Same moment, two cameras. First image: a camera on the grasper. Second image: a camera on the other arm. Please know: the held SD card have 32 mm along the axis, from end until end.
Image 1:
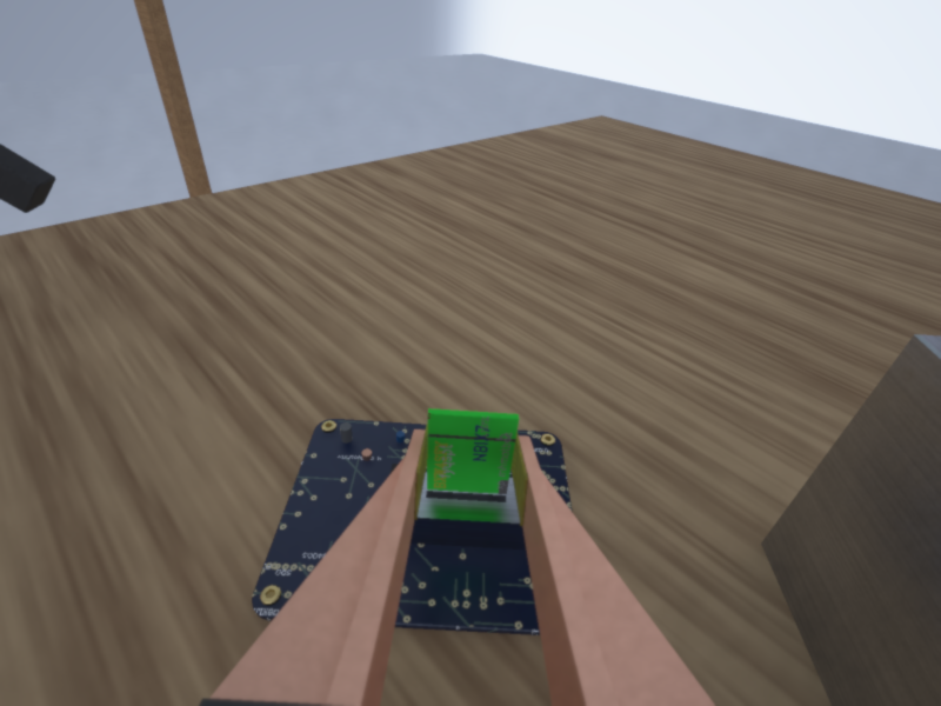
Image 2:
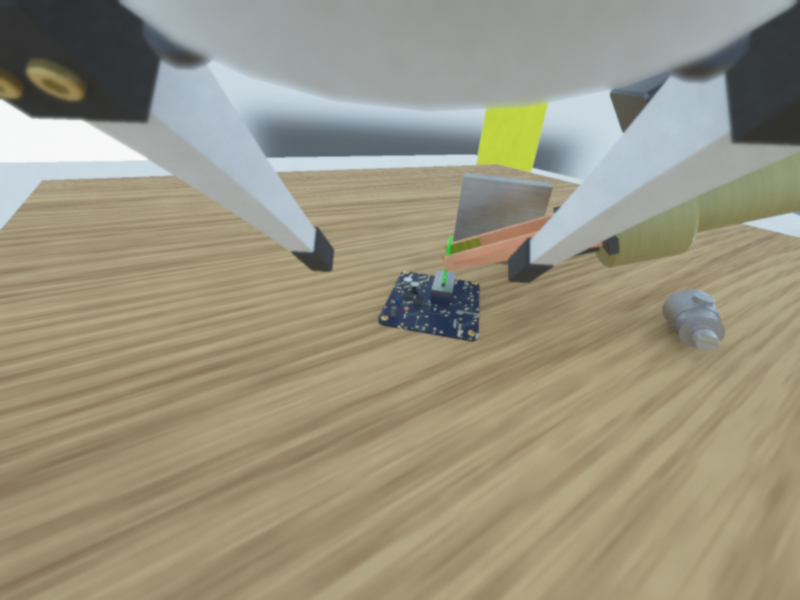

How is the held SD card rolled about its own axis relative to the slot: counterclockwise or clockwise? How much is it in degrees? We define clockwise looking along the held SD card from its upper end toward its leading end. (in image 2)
0°
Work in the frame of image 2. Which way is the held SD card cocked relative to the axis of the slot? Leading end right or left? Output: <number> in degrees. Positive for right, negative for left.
0
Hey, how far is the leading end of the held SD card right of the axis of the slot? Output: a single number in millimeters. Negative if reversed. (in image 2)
0.0
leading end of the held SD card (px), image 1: [466, 489]
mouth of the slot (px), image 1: [466, 496]
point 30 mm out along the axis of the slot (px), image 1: [472, 427]
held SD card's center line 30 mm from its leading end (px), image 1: [473, 418]
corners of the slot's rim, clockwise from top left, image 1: [426, 490], [506, 495], [506, 502], [425, 497]
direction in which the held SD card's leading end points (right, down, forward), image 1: [-0.06, 0.79, 0.61]
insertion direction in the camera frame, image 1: [-0.06, 0.79, 0.61]
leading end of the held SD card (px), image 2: [444, 277]
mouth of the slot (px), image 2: [444, 280]
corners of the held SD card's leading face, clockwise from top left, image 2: [444, 271], [447, 271], [444, 283], [442, 283]
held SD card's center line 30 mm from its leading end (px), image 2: [449, 243]
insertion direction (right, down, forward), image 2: [-0.07, 0.86, 0.50]
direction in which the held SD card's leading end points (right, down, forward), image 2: [-0.07, 0.86, 0.50]
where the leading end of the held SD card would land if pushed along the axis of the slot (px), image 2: [444, 280]
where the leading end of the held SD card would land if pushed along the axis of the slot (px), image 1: [466, 496]
